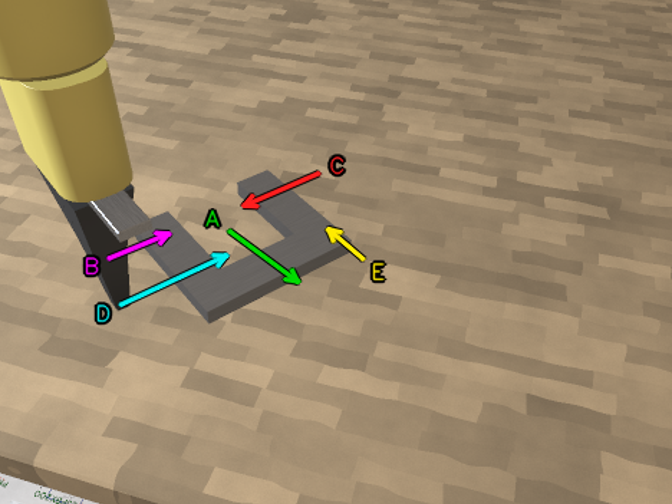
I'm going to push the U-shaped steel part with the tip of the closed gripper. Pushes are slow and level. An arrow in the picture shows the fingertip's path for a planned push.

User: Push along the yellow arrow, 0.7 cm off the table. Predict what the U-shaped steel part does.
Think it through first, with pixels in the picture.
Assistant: The push goes from [363, 258] to [328, 229].
In the picture, it goes mostly left.
The center of mass is at [247, 245].
The push's line passes above the center of mass.
Pushing left, above the center of mass, turns it counterclockwise.
Answer: It slides, and turns counterclockwise by about 15° (seen from above).
